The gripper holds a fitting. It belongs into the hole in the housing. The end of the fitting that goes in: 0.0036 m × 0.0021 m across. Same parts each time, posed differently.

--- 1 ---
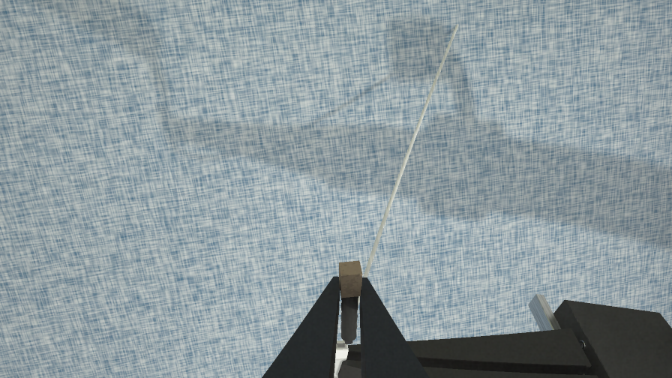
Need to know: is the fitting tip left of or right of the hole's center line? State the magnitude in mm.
right, 3.2 mm
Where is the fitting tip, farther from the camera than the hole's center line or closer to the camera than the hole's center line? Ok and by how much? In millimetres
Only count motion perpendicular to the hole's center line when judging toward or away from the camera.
farther, 1.0 mm
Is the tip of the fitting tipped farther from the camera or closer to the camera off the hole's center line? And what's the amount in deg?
farther, 2 degrees
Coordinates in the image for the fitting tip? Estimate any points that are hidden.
(348, 342)
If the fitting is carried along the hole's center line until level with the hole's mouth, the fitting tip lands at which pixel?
(348, 344)
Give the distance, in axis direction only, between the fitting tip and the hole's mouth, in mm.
1.6 mm

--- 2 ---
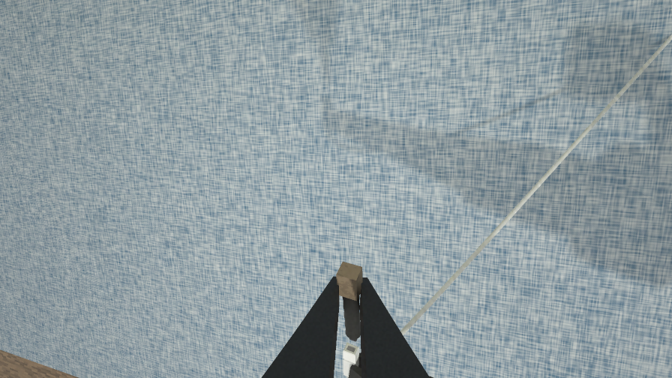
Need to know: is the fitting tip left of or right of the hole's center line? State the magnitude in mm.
right, 1.1 mm
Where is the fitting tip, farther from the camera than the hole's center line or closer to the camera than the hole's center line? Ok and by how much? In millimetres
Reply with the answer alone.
farther, 0.1 mm
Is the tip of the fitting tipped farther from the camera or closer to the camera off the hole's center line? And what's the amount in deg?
farther, 2 degrees
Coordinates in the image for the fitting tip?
(353, 339)
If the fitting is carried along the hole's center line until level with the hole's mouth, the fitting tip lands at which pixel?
(353, 348)
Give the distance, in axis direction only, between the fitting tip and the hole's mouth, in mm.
7.7 mm

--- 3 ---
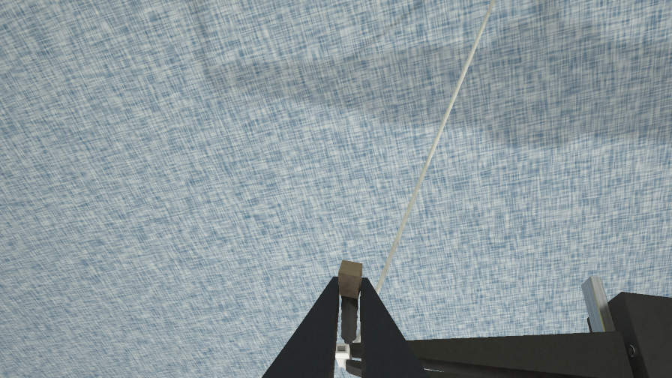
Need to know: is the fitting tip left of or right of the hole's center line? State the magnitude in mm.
right, 3.9 mm
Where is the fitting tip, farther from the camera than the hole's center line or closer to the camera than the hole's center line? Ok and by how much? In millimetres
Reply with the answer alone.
farther, 1.0 mm
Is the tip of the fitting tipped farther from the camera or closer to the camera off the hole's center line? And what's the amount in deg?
closer, 13 degrees
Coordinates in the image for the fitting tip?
(348, 342)
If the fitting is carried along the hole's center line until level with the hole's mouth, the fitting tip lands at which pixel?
(348, 343)
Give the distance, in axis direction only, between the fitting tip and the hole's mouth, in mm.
1.3 mm

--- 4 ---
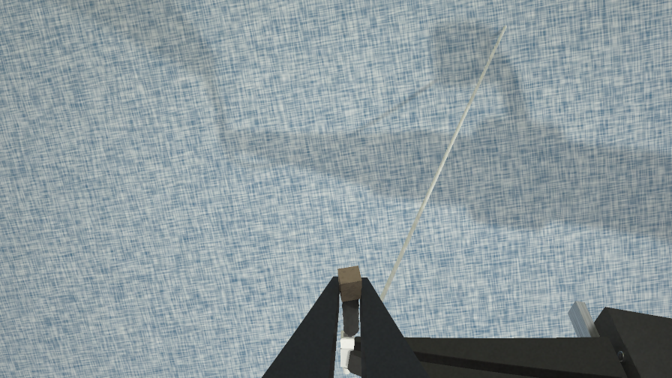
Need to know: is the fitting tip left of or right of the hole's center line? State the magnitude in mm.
right, 1.8 mm
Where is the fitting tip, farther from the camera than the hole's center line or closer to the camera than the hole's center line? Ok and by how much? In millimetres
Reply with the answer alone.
closer, 0.2 mm
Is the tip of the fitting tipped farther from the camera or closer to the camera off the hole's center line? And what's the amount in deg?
farther, 11 degrees
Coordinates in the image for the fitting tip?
(351, 334)
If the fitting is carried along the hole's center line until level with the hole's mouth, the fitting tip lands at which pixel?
(351, 335)
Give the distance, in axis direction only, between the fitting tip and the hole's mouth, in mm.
0.4 mm

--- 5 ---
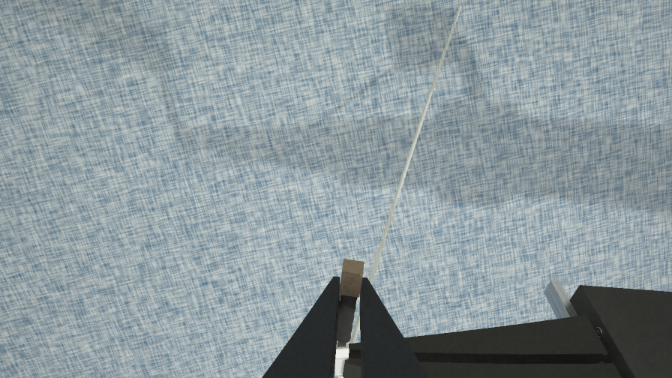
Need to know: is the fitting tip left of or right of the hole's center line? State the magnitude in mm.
0.0 mm
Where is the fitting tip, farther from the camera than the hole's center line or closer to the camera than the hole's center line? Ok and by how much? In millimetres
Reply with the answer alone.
closer, 1.1 mm
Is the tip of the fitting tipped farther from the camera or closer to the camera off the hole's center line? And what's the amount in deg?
closer, 2 degrees
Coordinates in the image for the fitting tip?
(341, 344)
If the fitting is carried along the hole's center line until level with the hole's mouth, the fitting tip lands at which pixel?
(341, 346)
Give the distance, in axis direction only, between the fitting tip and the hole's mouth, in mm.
1.3 mm

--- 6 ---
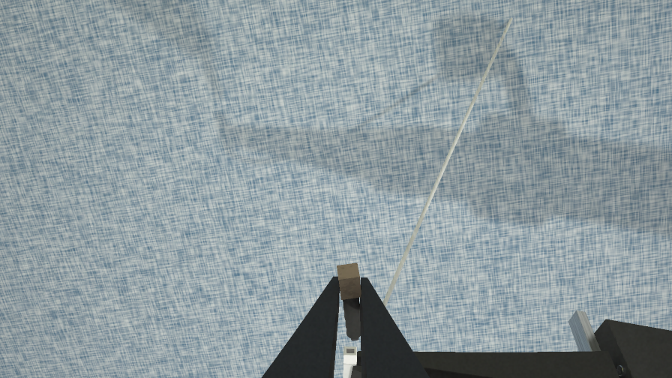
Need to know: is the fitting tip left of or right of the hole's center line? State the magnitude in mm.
right, 1.9 mm
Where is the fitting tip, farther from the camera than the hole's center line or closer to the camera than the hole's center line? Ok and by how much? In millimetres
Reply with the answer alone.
farther, 0.9 mm
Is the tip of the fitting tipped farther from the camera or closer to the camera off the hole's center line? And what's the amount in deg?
farther, 4 degrees
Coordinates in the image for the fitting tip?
(354, 339)
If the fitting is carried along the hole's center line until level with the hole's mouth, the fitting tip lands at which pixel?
(354, 349)
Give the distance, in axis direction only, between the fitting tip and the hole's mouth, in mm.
8.4 mm

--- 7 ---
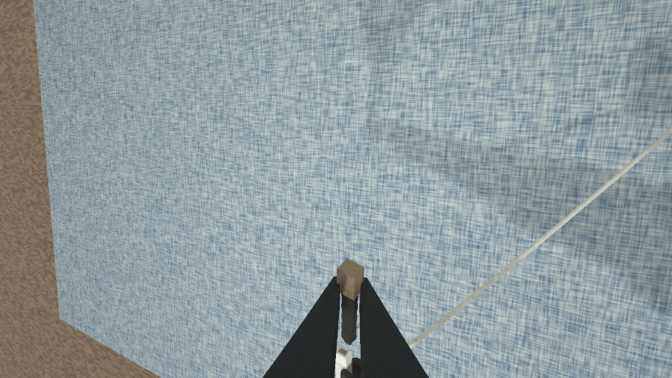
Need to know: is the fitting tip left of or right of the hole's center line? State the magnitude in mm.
right, 2.8 mm
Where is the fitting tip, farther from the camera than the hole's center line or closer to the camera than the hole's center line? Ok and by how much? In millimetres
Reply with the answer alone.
farther, 3.4 mm
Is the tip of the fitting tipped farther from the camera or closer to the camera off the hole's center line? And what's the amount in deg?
farther, 2 degrees
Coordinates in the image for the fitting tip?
(348, 342)
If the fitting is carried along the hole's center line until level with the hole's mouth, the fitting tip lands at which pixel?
(348, 344)
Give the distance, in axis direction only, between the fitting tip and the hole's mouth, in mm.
1.2 mm
